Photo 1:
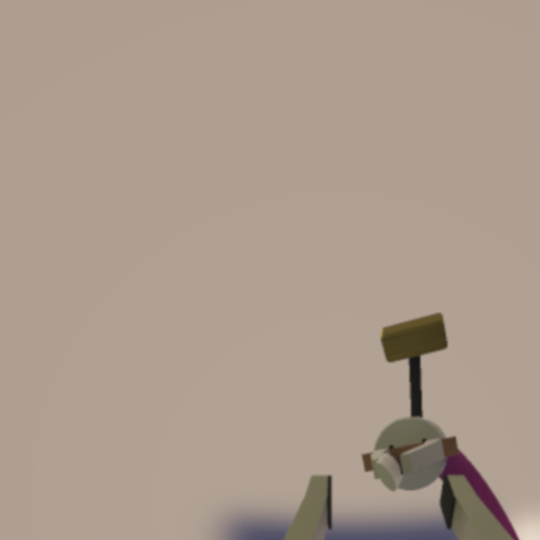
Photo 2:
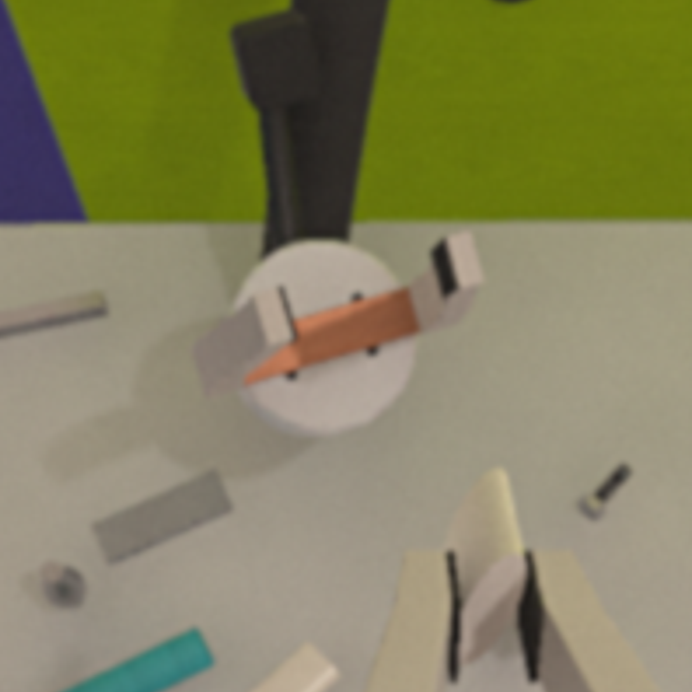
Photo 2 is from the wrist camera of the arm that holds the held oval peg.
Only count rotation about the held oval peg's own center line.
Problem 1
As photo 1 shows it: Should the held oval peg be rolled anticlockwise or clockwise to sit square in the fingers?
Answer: Clockwise

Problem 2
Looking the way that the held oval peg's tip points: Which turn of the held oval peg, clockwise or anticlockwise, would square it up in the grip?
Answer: Anticlockwise

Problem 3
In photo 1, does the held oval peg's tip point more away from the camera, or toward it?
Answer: Toward
